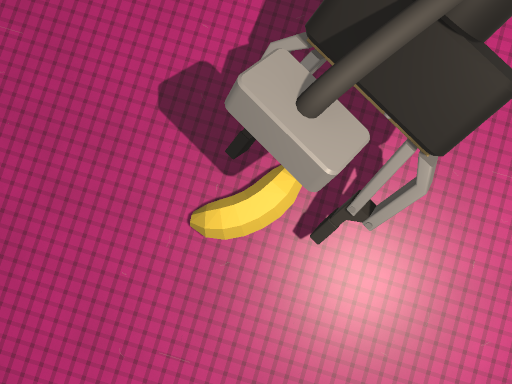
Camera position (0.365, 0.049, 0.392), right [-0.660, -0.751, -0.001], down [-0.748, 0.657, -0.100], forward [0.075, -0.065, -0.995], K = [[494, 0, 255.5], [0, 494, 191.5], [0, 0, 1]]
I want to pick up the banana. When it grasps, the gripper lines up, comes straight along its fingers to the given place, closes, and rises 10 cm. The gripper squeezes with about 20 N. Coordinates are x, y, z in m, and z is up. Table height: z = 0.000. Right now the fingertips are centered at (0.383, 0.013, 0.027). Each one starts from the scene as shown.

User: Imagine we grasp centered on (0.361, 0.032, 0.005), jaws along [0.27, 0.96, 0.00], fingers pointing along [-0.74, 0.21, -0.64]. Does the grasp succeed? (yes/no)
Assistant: no

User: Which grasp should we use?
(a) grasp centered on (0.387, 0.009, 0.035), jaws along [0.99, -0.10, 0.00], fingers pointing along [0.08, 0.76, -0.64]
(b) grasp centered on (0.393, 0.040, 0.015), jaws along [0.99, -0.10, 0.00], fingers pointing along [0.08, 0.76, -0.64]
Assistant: (b)

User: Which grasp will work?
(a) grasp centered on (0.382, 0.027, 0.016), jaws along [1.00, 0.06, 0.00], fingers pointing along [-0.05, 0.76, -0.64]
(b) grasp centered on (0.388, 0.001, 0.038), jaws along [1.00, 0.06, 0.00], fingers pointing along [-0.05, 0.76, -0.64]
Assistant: (a)

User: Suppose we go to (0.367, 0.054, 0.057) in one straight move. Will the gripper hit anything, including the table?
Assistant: No.

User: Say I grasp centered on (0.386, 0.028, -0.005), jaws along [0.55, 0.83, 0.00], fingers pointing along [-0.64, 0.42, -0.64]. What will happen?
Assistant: A finger hits the table on the way in.

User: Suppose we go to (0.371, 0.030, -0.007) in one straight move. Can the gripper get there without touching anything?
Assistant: No

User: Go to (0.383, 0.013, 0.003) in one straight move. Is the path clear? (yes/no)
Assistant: no
